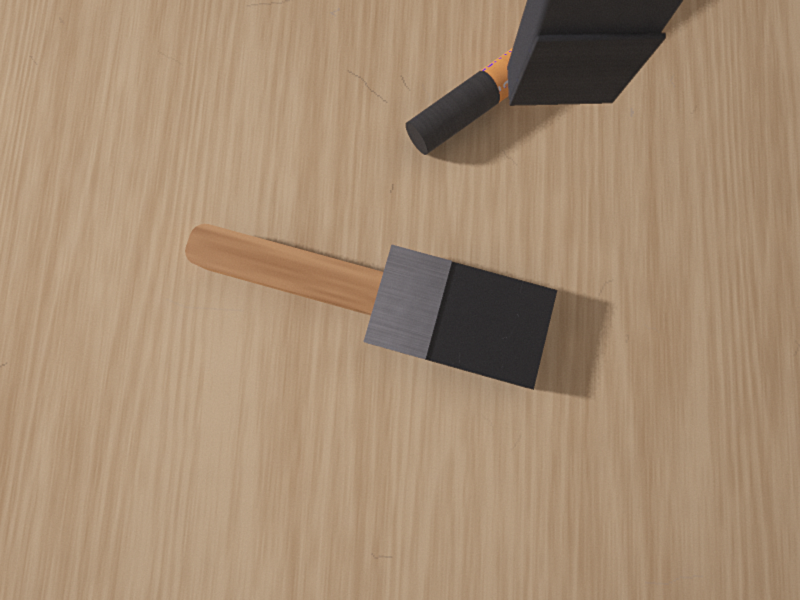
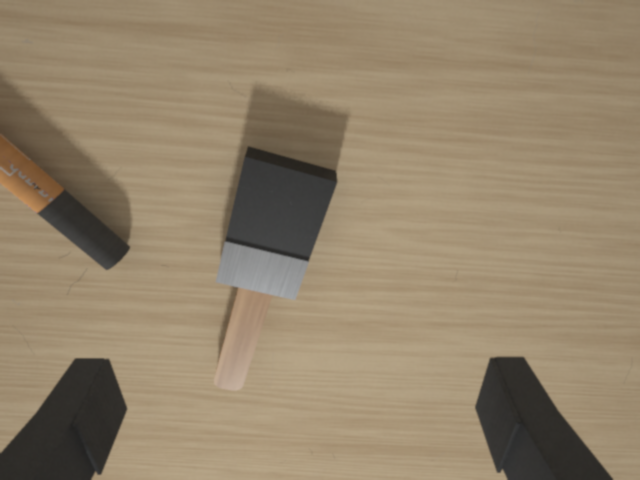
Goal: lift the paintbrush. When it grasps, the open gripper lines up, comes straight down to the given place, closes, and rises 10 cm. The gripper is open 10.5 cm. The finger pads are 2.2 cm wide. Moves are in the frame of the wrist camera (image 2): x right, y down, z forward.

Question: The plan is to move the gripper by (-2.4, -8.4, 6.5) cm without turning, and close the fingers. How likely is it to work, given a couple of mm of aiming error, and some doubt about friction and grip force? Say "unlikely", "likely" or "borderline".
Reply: unlikely

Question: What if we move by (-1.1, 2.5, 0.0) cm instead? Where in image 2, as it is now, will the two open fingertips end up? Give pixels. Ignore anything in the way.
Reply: (81, 469) and (444, 467)

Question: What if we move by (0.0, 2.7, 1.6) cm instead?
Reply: (140, 452) and (464, 451)
